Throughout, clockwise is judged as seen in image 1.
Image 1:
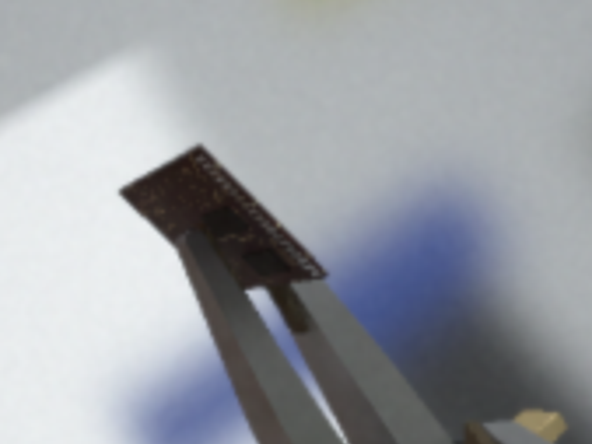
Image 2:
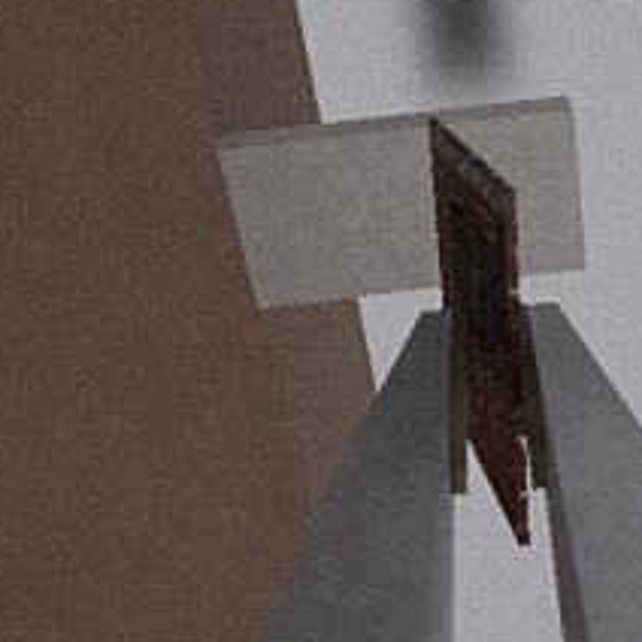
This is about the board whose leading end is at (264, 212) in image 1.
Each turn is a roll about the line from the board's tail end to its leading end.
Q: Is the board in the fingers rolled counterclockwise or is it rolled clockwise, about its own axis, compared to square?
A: counterclockwise

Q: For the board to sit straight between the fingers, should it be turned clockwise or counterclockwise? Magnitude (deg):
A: clockwise, 16°
